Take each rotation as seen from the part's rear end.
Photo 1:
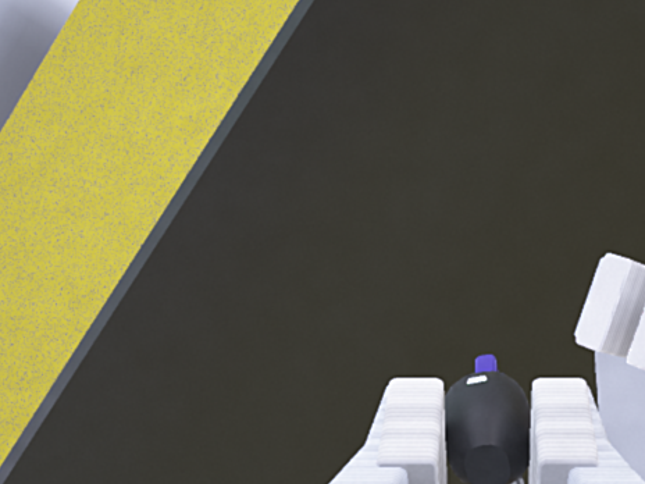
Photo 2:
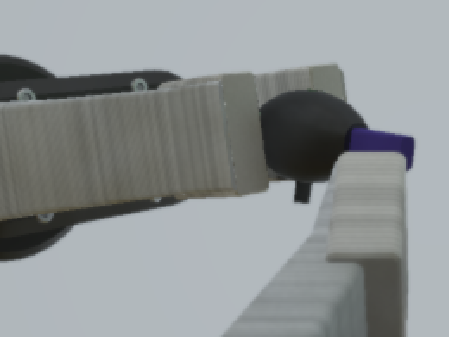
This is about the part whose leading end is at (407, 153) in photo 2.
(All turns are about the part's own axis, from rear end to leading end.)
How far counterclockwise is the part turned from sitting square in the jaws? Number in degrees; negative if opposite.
11

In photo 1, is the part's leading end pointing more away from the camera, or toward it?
away

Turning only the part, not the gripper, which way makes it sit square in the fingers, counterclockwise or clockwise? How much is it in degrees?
11° clockwise

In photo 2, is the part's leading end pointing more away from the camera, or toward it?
toward
